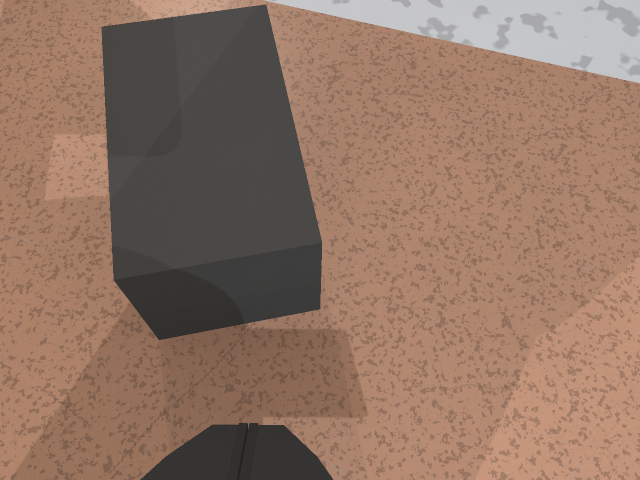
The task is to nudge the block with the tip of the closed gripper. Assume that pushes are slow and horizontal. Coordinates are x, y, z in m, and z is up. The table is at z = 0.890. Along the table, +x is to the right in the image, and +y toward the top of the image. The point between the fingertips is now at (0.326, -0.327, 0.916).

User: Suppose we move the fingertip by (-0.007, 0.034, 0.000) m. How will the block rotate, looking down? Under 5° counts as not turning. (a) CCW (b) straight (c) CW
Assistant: b

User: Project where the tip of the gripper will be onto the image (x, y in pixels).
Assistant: (221, 252)

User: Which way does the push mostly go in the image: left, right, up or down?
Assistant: up

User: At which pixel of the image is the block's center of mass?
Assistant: (213, 171)

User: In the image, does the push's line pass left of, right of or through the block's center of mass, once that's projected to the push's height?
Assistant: Through it

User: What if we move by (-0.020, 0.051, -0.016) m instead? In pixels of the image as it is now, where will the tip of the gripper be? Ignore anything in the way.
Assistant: (179, 216)
